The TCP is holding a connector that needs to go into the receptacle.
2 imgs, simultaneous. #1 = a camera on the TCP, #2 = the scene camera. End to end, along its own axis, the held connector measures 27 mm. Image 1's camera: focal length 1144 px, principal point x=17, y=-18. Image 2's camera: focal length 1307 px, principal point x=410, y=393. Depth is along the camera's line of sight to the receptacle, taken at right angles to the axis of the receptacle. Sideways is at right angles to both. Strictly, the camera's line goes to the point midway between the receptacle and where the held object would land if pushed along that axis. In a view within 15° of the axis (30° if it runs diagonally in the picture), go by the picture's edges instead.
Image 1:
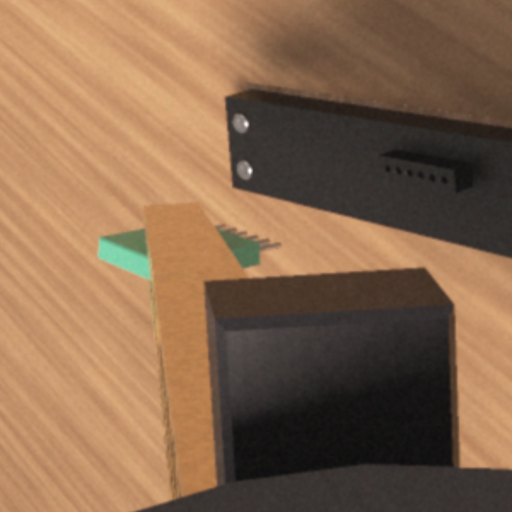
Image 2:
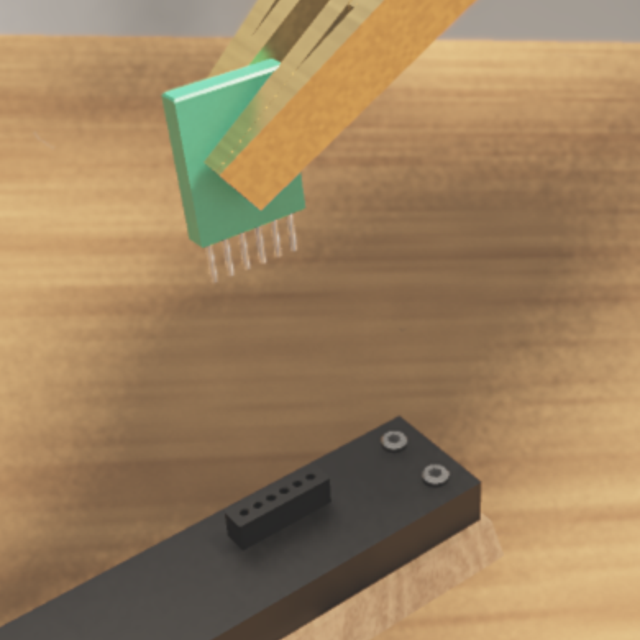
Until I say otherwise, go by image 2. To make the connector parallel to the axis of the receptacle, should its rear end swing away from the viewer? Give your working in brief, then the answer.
Tip at x=254, y=264
20 mm back along its center line: x=232, y=127
If it were straight, that would be at x=242, y=133
The difference has a component of 7.9 px away from the viewer
At about 3.76 px/mm, that's 7.9 / 3.76 = 2.1 mm
Its rear end leans asin(2.1 / 20) = 6° that way, so its tip points toward the viewer
=> no

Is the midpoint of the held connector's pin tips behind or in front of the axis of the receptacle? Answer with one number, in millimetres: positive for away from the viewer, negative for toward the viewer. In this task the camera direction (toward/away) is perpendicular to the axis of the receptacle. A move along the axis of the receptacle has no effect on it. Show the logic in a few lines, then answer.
Image 2: tip at x=254, y=264, receptacle at x=277, y=493
Image 1: tip at x=251, y=235, receptacle at x=414, y=174
Let g be the gap along the axis, d the offset away from image 2's camera, and s the offset to the right in image 2
s ≈ 0.0 mm
In image 2 it looks 31.4 mm out along the axis: 0.72 g + 0.69 d = 31.4
In image 1 it looks 28.5 mm out along the axis: 0.65 g - 0.63 d - 0.41 s = 28.5
Solving: g = 43.7 mm, d = -0.1 mm
=> -0.1

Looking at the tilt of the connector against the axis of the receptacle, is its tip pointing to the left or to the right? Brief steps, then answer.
Tip at x=254, y=264
20 mm back along its center line: x=232, y=127
If it were straight, that would be at x=242, y=133
The difference has a component of 8.8 px to the left
At about 7.88 px/mm, that's 8.8 / 7.88 = 1.1 mm
Its rear end leans asin(1.1 / 20) = 3° that way, so its tip points to the right
=> right
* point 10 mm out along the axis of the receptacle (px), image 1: x=380, y=187
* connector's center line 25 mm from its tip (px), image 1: x=137, y=259
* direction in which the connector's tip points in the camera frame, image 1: [0.83, -0.03, 0.56]
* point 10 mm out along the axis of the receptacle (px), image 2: x=273, y=447
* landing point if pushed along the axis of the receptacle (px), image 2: x=277, y=494
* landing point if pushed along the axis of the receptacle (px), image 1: x=414, y=174

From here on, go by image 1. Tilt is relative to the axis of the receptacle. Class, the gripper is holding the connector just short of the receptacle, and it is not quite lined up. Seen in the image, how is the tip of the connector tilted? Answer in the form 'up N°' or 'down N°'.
down 6°
